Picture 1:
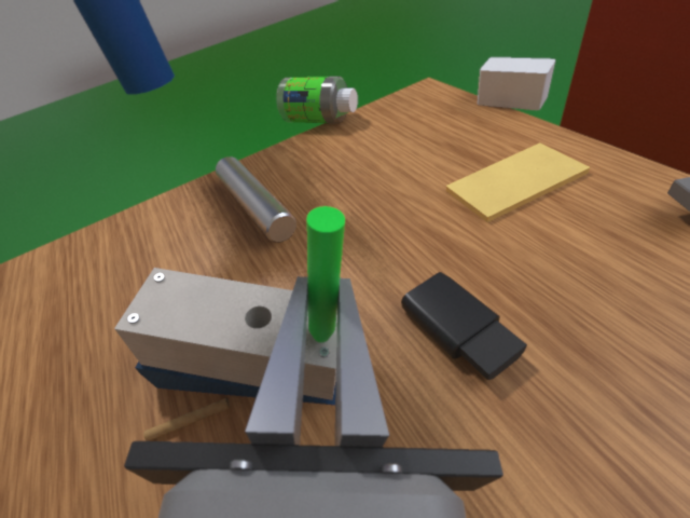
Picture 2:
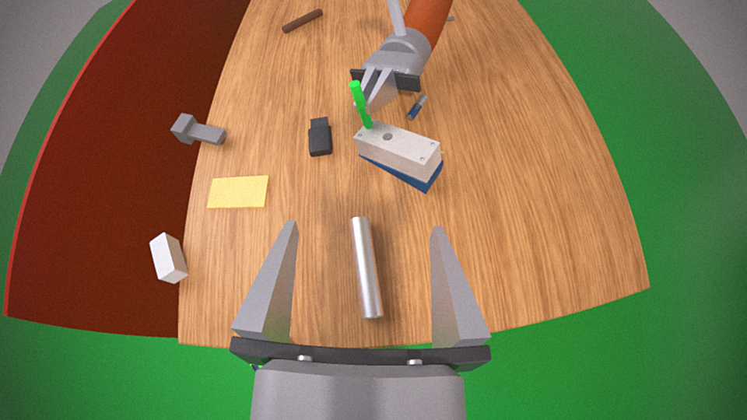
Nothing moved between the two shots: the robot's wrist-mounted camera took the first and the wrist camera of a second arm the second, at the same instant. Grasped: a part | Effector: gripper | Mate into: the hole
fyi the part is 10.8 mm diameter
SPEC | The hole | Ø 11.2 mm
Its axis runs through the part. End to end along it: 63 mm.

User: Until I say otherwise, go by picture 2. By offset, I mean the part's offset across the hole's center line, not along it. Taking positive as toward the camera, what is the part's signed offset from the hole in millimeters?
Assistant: -22.4 mm
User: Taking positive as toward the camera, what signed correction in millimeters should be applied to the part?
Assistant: +22.4 mm
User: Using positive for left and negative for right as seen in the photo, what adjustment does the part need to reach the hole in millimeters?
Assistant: -16.7 mm
